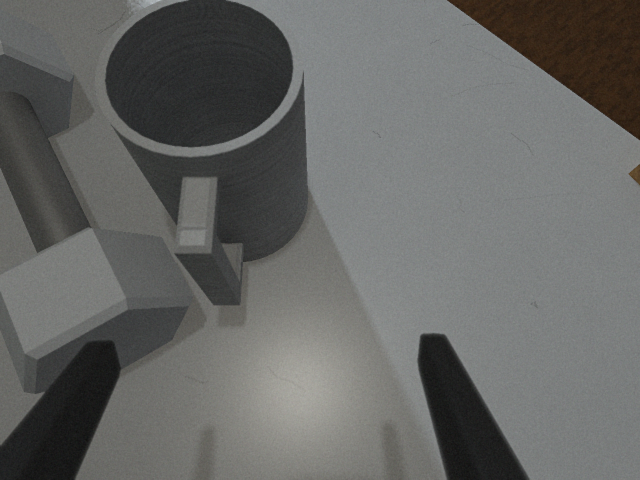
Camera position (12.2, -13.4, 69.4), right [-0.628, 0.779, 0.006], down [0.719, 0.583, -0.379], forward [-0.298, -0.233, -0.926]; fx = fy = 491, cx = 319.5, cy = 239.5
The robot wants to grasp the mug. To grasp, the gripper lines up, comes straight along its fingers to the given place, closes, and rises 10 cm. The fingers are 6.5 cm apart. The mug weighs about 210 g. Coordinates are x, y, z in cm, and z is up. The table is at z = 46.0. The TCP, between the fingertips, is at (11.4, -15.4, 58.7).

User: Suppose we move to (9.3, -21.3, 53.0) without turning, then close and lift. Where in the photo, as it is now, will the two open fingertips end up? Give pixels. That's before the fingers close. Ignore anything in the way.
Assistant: (109, 230) and (287, 227)

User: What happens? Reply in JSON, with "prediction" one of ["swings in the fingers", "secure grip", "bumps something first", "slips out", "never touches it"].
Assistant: {"prediction": "secure grip"}

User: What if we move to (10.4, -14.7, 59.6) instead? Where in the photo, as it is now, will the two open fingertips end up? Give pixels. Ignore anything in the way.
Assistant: (163, 328) and (484, 321)

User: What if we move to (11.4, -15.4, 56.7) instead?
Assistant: (147, 368) and (403, 362)

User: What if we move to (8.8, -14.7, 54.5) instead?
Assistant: (249, 323) and (460, 319)

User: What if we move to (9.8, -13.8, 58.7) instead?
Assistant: (224, 342) and (521, 336)
